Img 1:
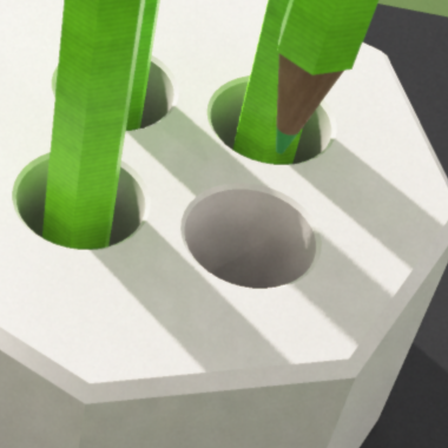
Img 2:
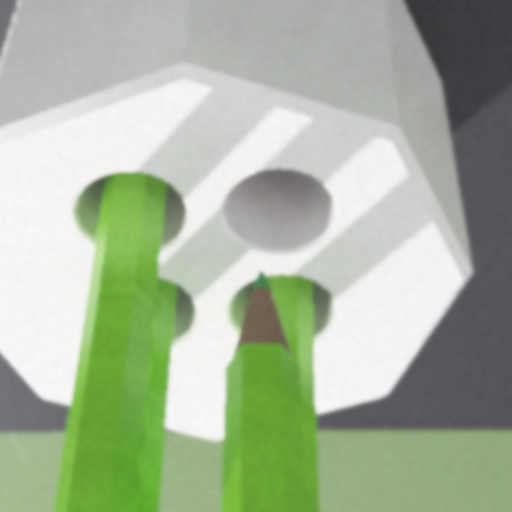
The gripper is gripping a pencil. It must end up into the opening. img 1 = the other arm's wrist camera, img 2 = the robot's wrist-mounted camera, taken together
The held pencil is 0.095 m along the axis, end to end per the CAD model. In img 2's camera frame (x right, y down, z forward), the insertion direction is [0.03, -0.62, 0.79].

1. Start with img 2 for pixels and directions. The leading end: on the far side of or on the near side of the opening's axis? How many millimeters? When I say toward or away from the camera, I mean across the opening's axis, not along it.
Near side, 0.7 mm
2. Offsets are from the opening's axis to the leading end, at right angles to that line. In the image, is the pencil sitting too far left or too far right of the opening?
Left
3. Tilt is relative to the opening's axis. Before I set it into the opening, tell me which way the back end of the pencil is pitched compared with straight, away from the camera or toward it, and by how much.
Toward the camera by 3°
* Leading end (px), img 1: (279, 150)
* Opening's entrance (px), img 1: (250, 234)
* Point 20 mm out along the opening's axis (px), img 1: (286, 101)
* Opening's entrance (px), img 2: (279, 212)
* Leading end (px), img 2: (261, 273)
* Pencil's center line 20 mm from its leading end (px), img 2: (262, 403)
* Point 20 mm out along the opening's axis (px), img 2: (280, 334)
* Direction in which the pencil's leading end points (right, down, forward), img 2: [0.02, -0.58, 0.82]
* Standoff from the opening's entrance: 11.1 mm
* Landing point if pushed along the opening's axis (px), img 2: (262, 208)
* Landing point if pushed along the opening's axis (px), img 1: (260, 221)
